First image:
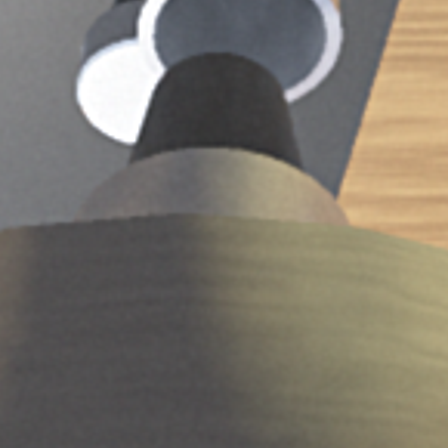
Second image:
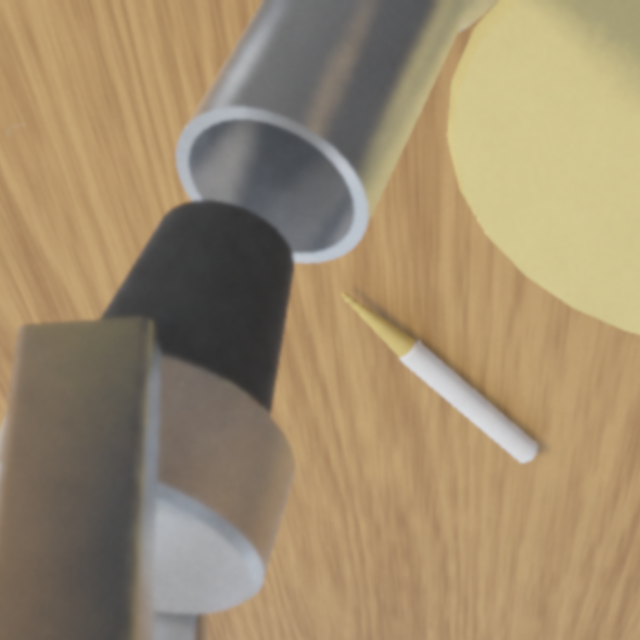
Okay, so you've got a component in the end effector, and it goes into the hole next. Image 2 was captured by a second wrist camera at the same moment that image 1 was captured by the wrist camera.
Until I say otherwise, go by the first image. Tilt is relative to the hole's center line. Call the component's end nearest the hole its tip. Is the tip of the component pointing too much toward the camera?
No

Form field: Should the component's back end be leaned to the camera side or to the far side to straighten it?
The back end should be leaned 7° to the far side.

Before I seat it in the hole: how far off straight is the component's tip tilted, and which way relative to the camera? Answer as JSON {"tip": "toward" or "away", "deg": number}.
{"tip": "away", "deg": 7}

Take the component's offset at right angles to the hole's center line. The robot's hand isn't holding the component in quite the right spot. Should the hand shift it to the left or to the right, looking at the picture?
It should shift it to the right.
